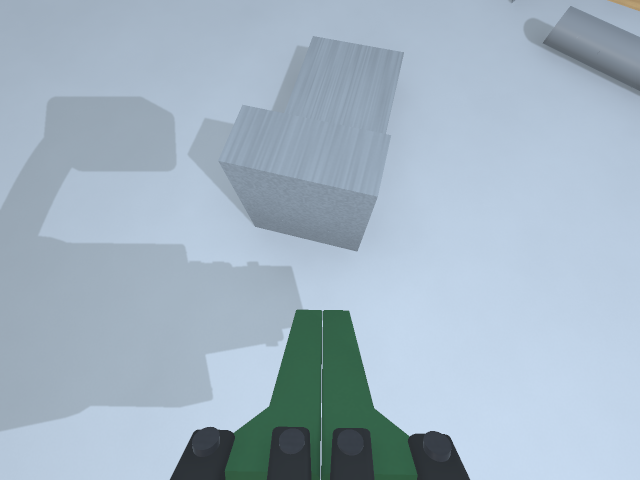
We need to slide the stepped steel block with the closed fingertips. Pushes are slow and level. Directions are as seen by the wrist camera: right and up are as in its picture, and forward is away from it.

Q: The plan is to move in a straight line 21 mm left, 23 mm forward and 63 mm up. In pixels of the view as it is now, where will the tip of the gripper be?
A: (273, 173)

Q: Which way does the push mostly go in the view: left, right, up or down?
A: up

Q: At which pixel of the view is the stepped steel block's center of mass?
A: (326, 146)

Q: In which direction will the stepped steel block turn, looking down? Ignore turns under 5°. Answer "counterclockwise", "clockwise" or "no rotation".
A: clockwise

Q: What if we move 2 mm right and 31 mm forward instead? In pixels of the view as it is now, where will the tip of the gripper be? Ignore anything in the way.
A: (325, 316)

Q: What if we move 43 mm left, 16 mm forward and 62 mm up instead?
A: (215, 172)

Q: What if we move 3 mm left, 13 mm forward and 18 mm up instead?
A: (313, 282)

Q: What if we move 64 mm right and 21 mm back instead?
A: (549, 362)
